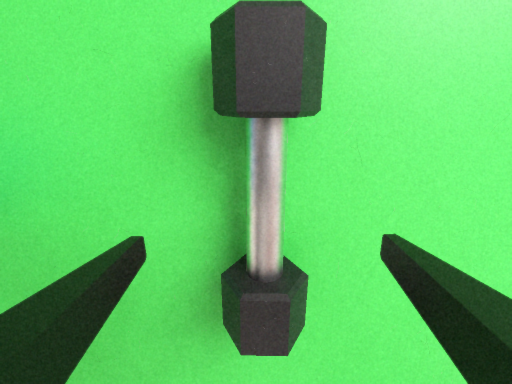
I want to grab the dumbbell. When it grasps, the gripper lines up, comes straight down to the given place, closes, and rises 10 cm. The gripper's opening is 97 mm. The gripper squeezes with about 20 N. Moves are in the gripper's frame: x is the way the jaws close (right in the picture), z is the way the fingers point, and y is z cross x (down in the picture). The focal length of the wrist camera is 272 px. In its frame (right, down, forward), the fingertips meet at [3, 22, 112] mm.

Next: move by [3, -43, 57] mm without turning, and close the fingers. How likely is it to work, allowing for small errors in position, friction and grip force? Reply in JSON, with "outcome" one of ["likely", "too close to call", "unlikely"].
{"outcome": "too close to call"}

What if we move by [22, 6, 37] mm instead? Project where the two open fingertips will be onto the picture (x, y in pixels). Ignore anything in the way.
[214, 222] and [392, 220]

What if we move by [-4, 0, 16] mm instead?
[150, 229] and [356, 227]
